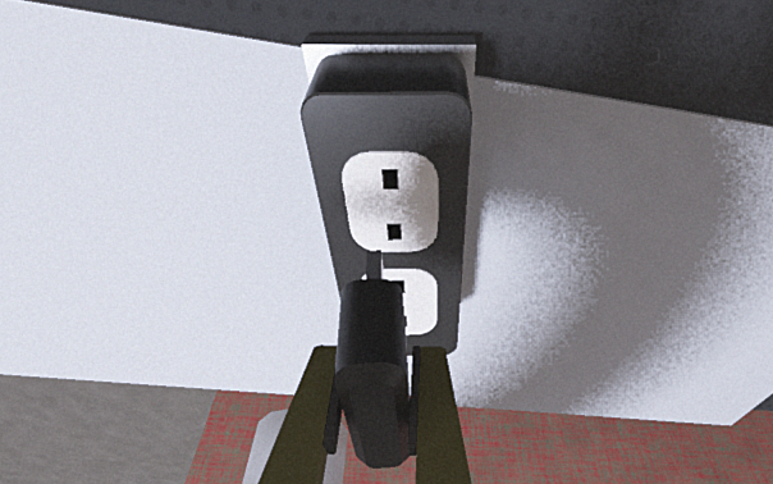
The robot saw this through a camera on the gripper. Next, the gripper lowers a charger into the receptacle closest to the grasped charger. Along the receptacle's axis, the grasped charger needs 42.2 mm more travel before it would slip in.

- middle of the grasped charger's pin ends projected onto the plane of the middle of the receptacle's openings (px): (386, 205)
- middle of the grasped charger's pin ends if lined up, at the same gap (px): (386, 287)
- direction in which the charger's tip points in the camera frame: [-0.08, -0.76, 0.65]
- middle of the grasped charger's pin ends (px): (378, 286)
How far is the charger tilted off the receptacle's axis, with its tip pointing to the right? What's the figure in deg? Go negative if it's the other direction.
-4
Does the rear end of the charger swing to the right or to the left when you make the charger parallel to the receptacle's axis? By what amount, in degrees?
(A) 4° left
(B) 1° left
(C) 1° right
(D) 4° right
A
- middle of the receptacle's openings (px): (392, 207)
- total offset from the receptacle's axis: 2.3 mm
